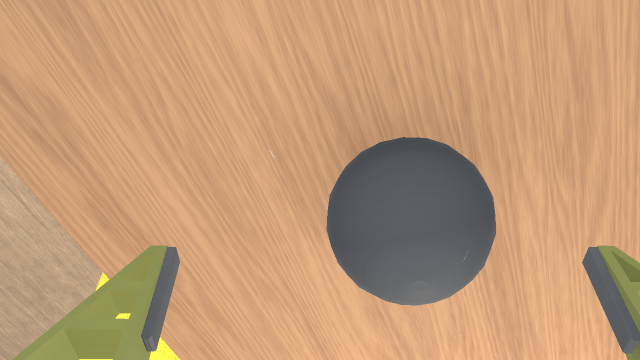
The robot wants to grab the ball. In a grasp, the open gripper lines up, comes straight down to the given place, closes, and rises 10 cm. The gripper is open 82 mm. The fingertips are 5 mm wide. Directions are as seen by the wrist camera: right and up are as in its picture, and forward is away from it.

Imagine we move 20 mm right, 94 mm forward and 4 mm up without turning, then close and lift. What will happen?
It's held firmly, and lifts cleanly.
